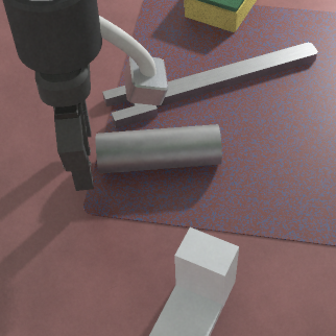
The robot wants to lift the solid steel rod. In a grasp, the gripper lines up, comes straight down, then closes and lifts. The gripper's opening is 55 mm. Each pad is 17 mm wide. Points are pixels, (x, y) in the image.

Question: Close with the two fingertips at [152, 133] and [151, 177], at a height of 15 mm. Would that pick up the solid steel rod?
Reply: Yes
